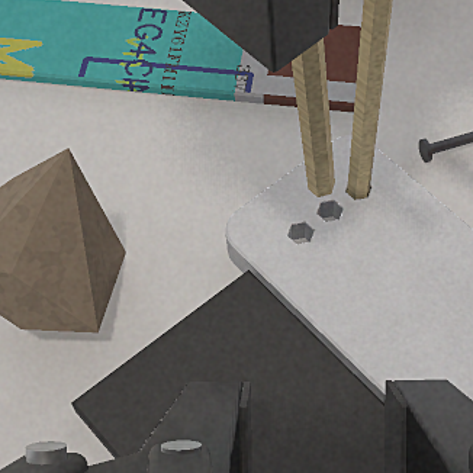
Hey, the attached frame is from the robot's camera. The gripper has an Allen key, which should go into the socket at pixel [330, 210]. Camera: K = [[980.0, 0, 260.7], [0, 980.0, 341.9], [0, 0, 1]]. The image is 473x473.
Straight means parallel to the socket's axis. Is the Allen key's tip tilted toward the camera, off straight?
No.
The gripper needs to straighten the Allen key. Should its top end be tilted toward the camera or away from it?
away
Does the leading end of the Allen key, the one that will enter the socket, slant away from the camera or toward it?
away
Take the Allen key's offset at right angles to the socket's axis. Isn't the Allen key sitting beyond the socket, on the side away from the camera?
No
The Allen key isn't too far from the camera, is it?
No, it isn't.
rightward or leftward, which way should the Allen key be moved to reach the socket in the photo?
rightward
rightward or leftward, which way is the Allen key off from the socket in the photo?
leftward
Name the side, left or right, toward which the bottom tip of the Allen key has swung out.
right
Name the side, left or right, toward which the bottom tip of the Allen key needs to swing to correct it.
left
